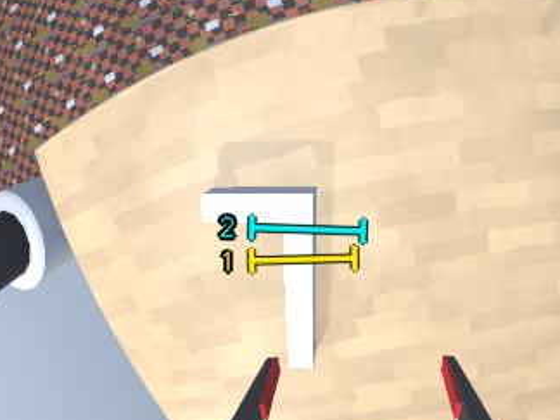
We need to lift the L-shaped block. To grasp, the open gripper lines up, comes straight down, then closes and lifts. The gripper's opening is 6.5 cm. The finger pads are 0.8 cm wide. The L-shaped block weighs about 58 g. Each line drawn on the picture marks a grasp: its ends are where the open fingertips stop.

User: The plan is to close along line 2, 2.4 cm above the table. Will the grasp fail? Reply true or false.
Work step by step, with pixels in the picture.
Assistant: Open fingertips: (251, 227) and (363, 231)
Way in: clear.
Between the pads: nothing. They close 0.3 cm short of it.
Answer: true
